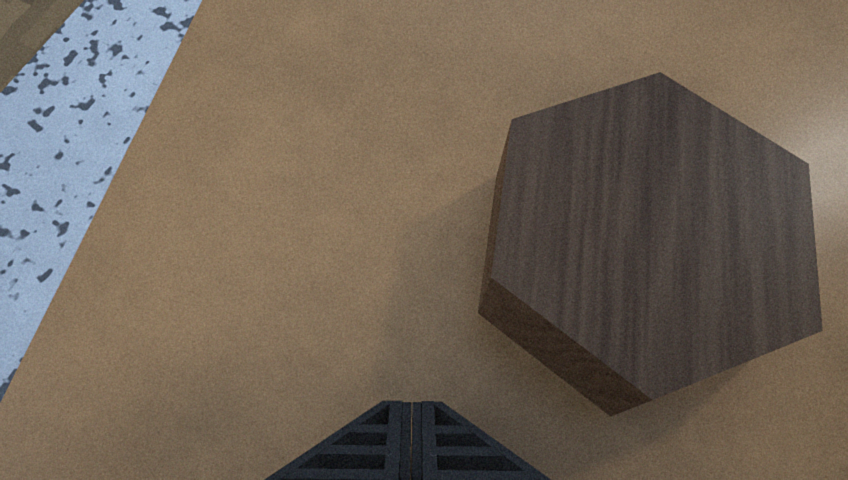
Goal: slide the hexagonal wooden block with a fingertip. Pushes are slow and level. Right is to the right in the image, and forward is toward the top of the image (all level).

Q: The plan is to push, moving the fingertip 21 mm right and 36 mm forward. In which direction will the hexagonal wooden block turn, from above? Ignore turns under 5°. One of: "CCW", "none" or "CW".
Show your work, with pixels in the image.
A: The push goes from [411, 432] to [501, 272].
In the image, it goes mostly up.
The center of mass is at [635, 241]. Projected to the push's height, it's at [625, 253].
The push's line passes left of the center of mass.
Pushing up, left of the center of mass, turns it clockwise.
Answer: CW
